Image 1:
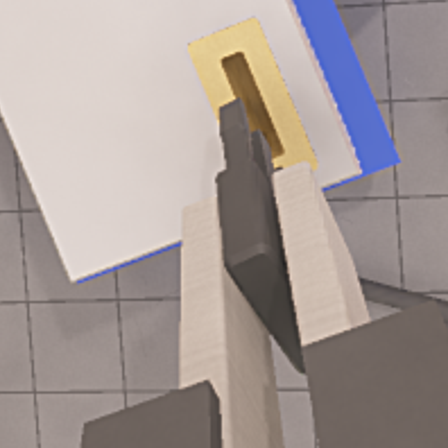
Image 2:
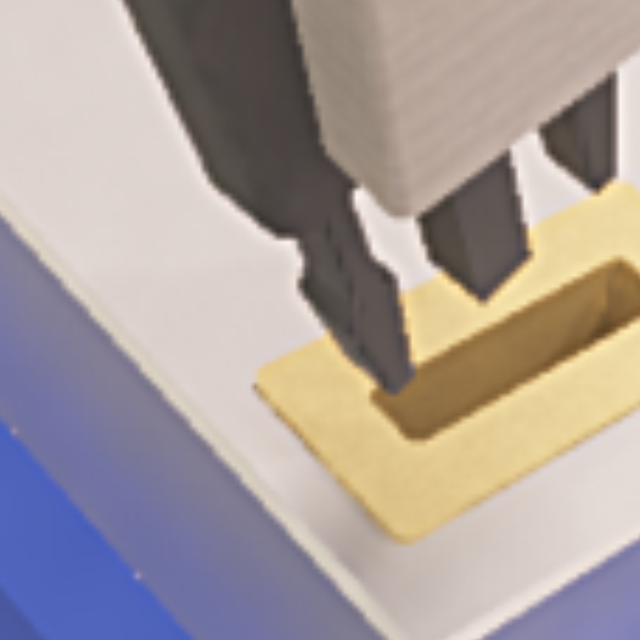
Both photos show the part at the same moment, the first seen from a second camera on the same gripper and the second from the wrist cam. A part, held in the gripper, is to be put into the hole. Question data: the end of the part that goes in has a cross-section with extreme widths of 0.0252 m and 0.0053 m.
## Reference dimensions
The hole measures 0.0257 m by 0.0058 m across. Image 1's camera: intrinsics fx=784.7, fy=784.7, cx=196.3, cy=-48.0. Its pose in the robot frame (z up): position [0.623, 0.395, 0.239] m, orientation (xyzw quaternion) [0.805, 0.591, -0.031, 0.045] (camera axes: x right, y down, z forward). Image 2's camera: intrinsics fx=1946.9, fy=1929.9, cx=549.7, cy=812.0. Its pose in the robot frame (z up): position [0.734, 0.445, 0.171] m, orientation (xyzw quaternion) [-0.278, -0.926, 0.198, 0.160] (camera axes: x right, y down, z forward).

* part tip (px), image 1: [253, 141]
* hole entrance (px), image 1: [252, 106]
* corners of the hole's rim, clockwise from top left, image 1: [218, 59], [242, 49], [286, 154], [262, 163]
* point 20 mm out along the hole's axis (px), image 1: [249, 129]
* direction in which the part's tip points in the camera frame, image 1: [-0.04, -0.37, 0.93]
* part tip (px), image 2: [481, 262]
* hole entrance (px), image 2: [522, 346]
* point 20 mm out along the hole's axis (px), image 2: [575, 144]
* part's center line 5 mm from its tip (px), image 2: [471, 224]
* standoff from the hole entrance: 10 mm
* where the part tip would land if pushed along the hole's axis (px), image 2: [459, 360]
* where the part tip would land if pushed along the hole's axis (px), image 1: [254, 128]
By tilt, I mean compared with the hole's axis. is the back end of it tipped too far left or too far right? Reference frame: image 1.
right
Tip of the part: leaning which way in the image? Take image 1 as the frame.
Left
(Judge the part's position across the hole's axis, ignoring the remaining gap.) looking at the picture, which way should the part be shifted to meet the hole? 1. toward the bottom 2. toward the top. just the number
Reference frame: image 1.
2
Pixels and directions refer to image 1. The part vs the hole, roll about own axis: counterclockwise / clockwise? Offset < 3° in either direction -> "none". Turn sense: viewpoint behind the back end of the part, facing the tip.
counterclockwise
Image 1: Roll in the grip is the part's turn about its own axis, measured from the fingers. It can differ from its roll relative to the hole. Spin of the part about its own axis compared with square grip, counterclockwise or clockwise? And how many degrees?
counterclockwise, 5°
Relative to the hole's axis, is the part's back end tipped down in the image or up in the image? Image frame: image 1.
down
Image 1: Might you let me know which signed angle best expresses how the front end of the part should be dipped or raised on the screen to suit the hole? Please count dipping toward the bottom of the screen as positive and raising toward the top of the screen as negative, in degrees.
+20°
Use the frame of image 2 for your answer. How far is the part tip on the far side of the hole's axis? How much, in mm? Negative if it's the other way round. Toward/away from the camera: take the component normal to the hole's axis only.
-3
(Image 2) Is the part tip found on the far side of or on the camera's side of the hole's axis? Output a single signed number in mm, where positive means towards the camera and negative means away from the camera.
3
